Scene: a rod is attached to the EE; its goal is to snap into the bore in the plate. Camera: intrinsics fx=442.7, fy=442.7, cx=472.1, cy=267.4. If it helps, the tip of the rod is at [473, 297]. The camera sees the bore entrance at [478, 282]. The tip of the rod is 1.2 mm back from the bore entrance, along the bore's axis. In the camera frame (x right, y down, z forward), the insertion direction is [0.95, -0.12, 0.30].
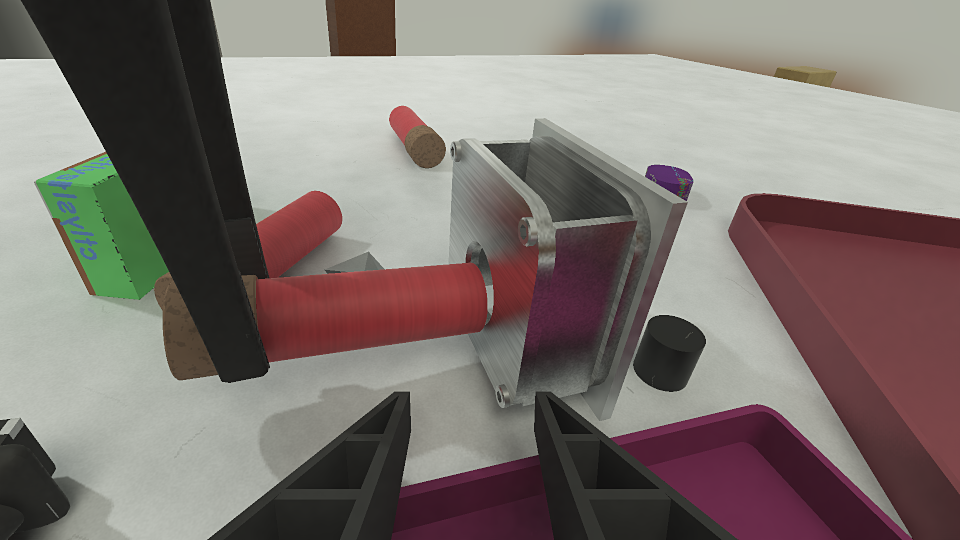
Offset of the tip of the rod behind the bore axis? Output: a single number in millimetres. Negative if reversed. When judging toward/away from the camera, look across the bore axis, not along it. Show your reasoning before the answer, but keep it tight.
Leading end at [473, 297], bore at [478, 282]
Gap along the axis ≈ 1.2 mm
Pushed straight in, it lands at [476, 296]
Its miss has a component of 3.7 px away from the viewer
Scale that way ≈ 0.95 px/mm
Offset = 3.7 / 0.95 = 3.9 mm
Final answer: 3.9
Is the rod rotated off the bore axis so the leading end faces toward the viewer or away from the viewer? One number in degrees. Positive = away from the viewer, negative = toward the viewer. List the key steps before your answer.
If it were straight, the rod would be seen about 73° from end-on
It's seen about 68° from end-on
Its tail end leans 73 - 68 = 5° toward the viewer, so its leading end points away from the viewer
Final answer: 5
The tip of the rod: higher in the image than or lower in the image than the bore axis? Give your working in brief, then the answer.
Leading end at [473, 297], bore at [478, 282]
Gap along the axis ≈ 1.2 mm
Pushed straight in, it lands at [476, 296]
Its miss has a component of 13.8 px toward the bottom of the picture
Scale that way ≈ 3.11 px/mm
Offset = 13.8 / 3.11 = 4.4 mm
Final answer: lower
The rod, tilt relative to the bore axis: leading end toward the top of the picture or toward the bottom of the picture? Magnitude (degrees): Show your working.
Leading end at [473, 297]
50 mm back along its center line: [309, 315]
If it were straight, that would be at [310, 321]
The difference has a component of 6.1 px toward the top of the picture
At about 3.5 px/mm, that's 6.1 / 3.5 = 1.7 mm
Its tail end leans asin(1.7 / 50) = 2° that way, so its leading end points toward the bottom of the picture
Final answer: 2 degrees down
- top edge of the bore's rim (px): [472, 245]
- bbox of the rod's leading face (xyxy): [460, 262, 487, 332]
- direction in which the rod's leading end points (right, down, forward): [0.92, -0.08, 0.38]
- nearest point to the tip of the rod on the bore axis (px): [474, 283]
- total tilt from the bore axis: 5 degrees
